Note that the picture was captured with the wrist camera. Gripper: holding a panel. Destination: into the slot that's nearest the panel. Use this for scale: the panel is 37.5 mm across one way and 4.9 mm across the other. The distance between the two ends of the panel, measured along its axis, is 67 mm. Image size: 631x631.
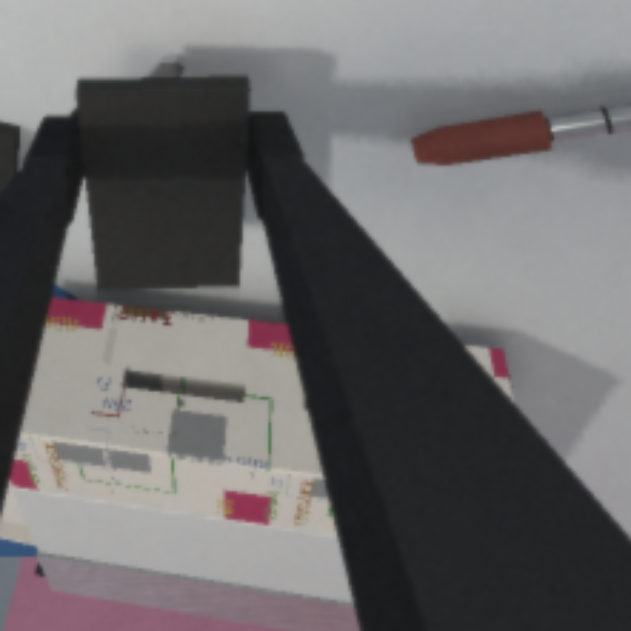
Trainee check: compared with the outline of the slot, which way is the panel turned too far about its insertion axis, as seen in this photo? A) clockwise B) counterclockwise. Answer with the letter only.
B

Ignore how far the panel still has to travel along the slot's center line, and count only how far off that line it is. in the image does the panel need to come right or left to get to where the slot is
right

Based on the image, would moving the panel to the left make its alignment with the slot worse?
Yes

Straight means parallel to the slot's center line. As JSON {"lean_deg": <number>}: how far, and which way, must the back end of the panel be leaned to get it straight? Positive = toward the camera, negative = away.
{"lean_deg": 5}

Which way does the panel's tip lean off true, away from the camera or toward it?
Toward

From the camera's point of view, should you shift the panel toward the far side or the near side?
The near side
